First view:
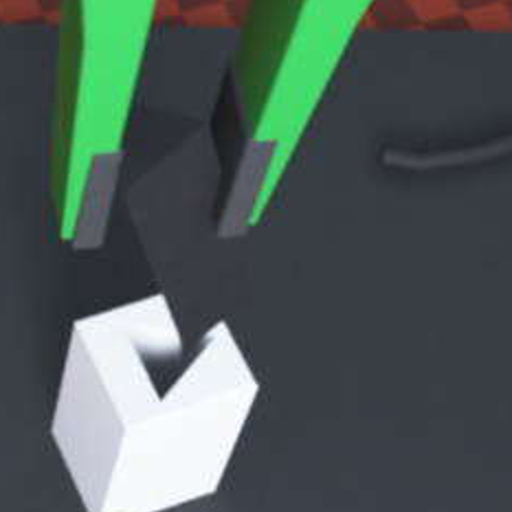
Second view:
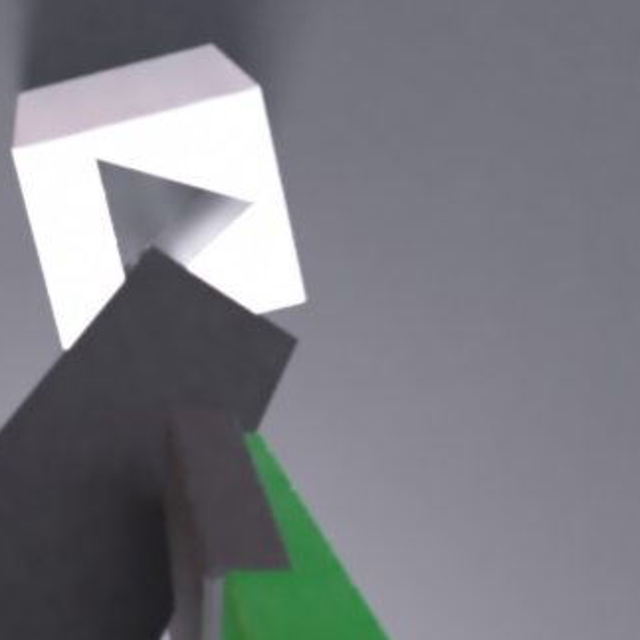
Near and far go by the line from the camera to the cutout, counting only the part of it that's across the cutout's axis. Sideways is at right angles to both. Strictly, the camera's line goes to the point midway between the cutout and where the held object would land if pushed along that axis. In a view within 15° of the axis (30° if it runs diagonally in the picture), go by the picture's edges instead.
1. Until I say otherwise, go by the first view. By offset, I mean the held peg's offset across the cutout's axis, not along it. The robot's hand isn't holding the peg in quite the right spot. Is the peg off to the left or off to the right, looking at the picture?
It's off to the right.
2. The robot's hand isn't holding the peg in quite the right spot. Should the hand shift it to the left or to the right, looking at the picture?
It should shift it to the left.
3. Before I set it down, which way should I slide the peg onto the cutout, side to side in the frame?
Left
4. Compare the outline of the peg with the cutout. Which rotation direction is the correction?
Counterclockwise
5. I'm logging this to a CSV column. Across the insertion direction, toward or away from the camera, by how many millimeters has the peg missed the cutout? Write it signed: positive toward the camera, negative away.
3
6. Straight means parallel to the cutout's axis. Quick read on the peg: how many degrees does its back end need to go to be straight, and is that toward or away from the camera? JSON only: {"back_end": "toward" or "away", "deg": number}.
{"back_end": "away", "deg": 12.1}
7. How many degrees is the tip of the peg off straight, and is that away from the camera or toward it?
12.1°, away from the camera
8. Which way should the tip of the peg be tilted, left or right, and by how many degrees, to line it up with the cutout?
Left, 12.7 degrees
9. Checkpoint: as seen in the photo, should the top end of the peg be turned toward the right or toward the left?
right
